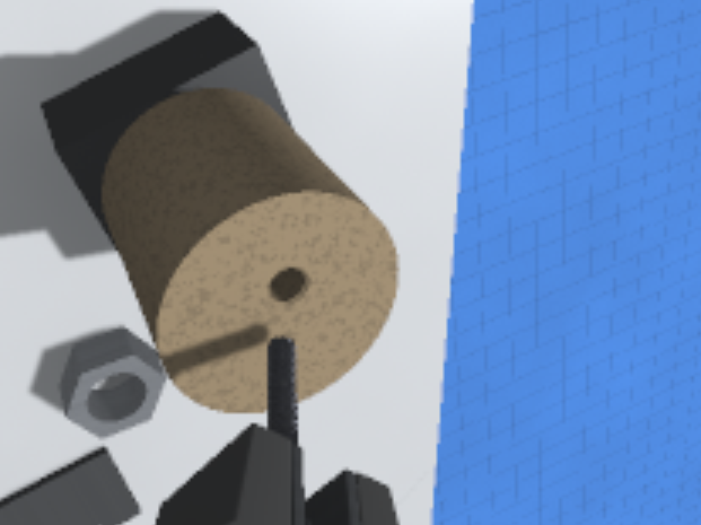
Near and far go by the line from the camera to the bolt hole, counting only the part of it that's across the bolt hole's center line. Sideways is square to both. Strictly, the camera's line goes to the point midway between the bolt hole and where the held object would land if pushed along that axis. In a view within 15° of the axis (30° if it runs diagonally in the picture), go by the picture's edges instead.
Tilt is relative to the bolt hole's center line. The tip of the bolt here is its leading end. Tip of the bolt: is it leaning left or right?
Right.

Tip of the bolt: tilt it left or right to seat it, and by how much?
Left by 23°

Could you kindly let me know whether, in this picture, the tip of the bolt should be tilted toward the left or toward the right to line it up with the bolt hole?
The tip should be tilted toward the left.

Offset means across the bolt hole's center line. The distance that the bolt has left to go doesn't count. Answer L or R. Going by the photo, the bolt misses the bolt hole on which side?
L

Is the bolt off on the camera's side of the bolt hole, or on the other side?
the other side
